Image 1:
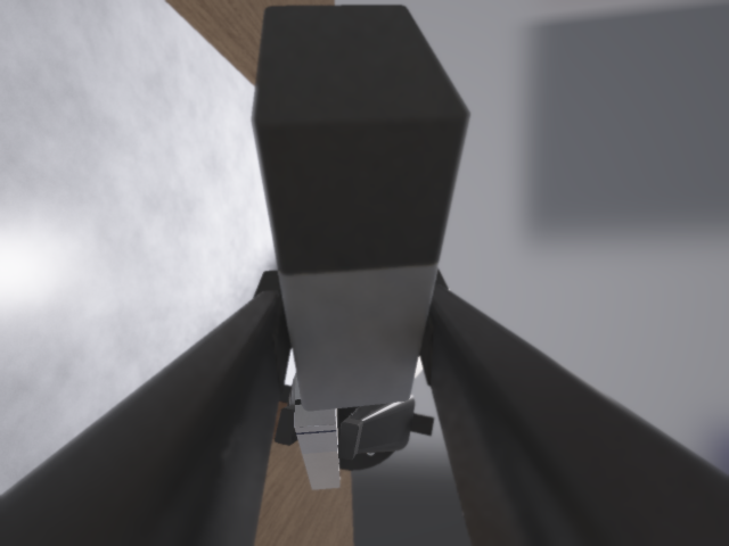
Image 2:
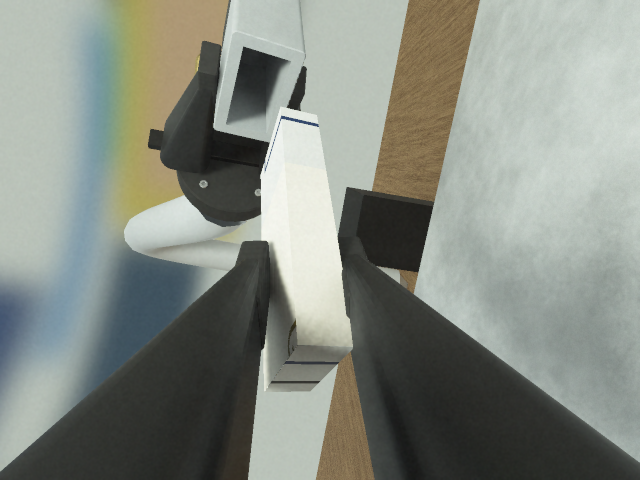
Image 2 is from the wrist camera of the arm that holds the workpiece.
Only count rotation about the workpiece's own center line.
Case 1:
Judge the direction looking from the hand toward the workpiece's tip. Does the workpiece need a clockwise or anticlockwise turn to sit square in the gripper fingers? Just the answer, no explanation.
anticlockwise

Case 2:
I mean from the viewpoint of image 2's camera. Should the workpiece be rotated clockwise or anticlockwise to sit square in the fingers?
anticlockwise
